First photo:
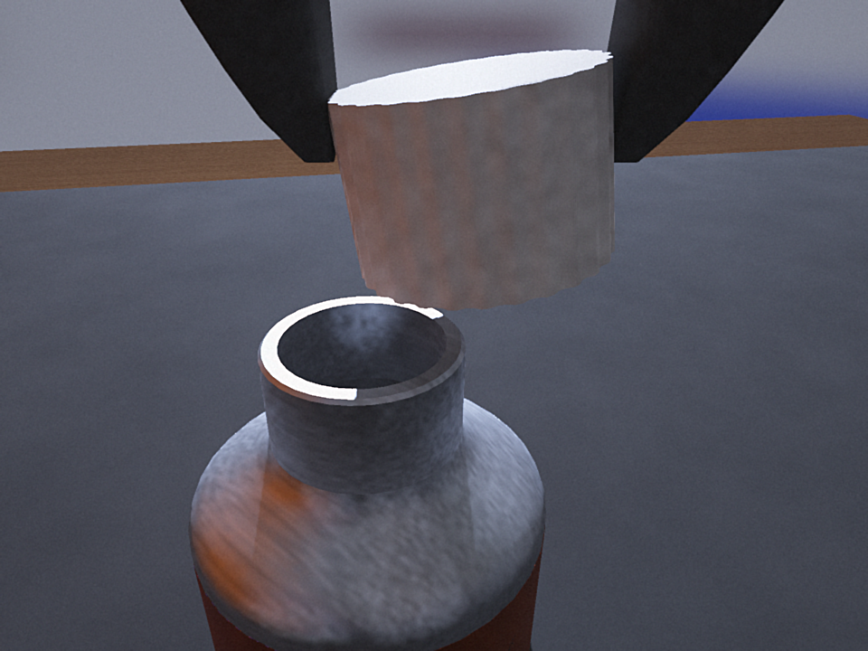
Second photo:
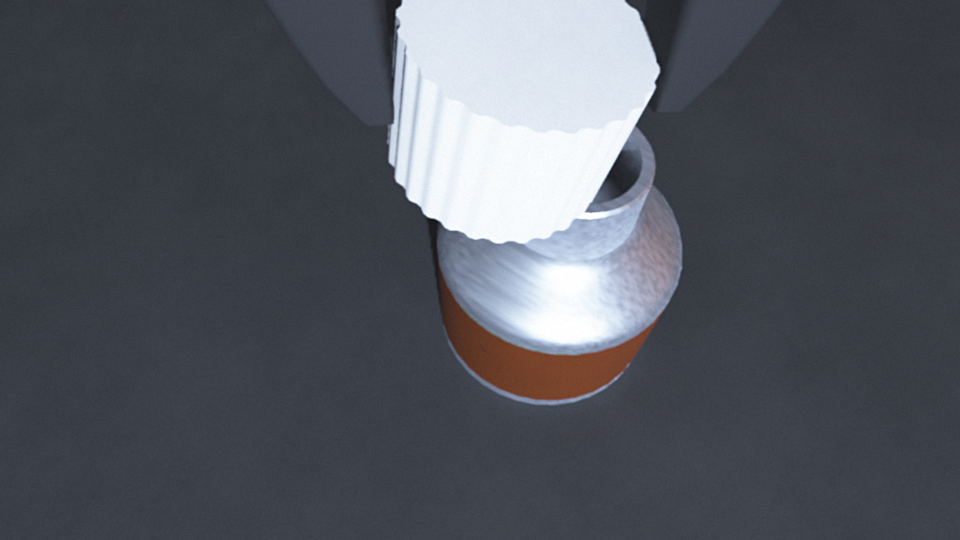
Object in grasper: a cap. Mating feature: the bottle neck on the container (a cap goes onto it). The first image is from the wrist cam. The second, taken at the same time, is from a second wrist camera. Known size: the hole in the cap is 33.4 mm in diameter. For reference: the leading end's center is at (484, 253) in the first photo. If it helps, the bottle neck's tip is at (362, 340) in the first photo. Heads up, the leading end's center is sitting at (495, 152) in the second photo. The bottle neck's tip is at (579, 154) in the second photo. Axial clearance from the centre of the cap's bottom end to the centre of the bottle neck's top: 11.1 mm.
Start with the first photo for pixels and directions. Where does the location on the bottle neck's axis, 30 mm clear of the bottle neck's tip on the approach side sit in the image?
(351, 143)

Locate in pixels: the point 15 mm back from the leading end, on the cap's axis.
(474, 157)

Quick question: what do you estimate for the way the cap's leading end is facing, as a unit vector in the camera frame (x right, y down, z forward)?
[0.15, 0.88, 0.45]

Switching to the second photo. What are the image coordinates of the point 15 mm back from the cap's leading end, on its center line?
(513, 91)

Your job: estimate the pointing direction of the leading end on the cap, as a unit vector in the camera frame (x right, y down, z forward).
[-0.17, 0.50, 0.85]

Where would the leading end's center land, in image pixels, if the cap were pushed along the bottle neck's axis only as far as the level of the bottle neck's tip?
(492, 190)

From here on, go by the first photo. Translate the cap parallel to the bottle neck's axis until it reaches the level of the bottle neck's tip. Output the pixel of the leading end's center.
(481, 315)

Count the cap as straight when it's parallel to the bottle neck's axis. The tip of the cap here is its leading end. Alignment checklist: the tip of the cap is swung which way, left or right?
right

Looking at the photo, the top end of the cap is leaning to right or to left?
left

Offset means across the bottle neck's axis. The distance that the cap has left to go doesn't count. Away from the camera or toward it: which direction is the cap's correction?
Toward the camera.

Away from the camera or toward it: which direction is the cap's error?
Away from the camera.

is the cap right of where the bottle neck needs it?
yes

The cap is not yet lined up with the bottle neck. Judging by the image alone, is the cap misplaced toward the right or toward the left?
Toward the right

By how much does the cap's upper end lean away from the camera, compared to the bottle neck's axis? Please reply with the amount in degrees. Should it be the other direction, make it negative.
+1.4

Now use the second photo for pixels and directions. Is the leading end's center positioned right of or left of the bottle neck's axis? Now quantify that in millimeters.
16.2 mm left

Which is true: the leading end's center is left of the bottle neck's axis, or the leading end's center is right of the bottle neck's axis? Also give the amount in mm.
16.2 mm left
